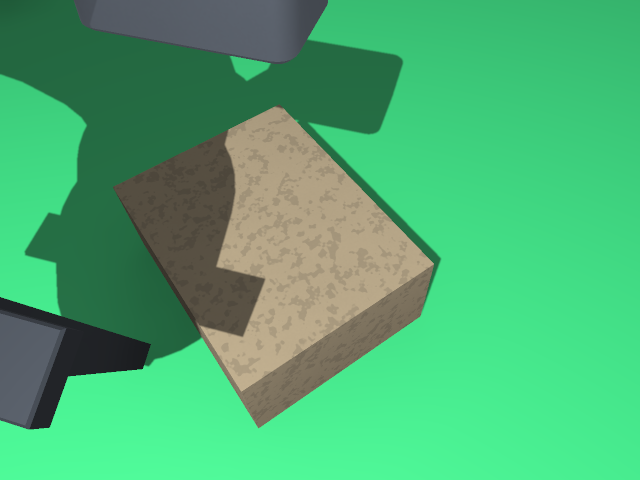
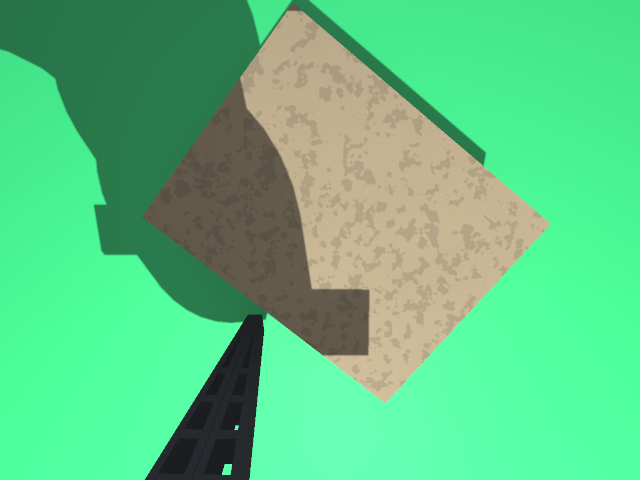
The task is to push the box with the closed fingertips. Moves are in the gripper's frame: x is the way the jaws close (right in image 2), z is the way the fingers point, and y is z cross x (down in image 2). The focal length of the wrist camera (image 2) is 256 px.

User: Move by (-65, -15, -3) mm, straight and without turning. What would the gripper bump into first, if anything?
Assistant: Nothing
